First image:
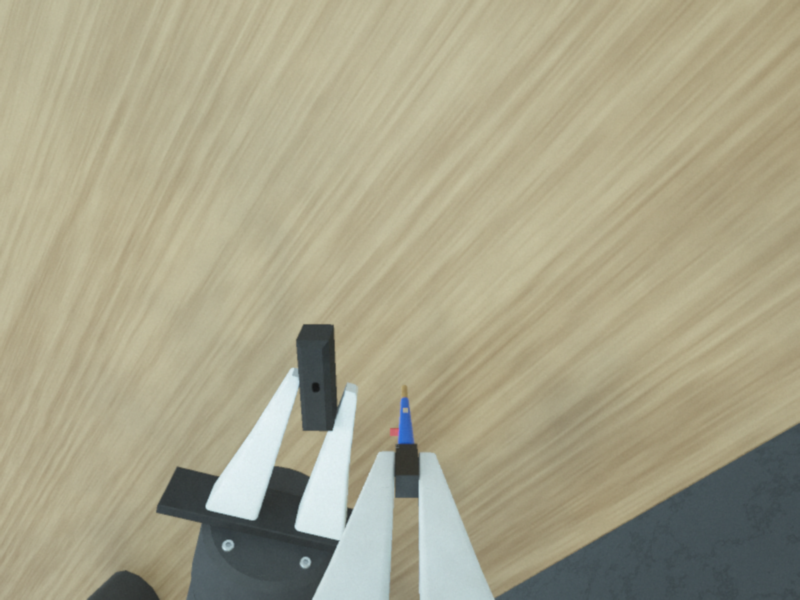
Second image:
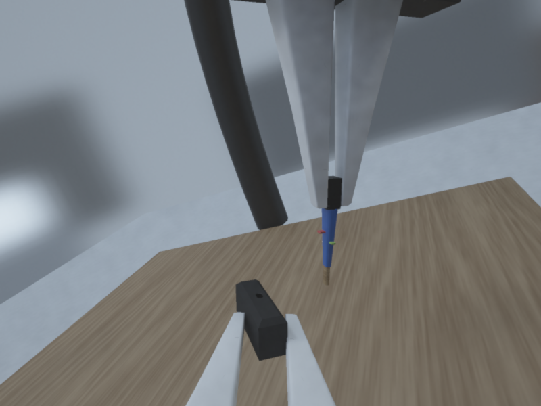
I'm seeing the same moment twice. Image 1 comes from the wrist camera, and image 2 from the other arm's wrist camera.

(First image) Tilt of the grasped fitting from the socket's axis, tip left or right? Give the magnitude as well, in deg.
1.4° left

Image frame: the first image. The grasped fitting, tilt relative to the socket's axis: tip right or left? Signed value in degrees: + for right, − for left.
-1.4

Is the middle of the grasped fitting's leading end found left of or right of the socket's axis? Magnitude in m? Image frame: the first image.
0.0316 m right

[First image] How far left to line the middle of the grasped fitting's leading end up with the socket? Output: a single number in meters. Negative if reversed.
0.0316

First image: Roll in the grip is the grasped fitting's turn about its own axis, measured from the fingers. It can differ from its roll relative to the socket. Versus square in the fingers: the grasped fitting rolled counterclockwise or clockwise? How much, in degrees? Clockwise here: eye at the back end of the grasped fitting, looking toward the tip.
0.0°

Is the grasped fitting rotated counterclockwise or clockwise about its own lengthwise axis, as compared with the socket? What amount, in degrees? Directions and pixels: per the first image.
0.0°
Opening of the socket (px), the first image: (315, 387)
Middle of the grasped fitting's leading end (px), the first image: (404, 389)
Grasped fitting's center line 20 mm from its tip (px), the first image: (405, 422)
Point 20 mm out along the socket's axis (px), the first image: (305, 420)
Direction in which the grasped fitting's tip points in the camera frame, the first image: [-0.01, -0.37, 0.93]
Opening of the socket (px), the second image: (259, 295)
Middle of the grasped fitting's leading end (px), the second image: (326, 283)
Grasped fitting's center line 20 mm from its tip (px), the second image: (328, 242)
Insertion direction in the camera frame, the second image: [0.01, 0.98, 0.22]
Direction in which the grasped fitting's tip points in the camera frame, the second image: [-0.01, 0.98, 0.21]
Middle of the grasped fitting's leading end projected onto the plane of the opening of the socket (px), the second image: (326, 283)
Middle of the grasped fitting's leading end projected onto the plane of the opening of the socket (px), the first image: (404, 388)

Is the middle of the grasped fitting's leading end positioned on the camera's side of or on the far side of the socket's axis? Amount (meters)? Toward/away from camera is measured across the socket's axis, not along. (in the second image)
0.0123 m to the far side

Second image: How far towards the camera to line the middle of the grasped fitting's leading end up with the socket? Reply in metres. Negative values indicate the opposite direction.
0.0123
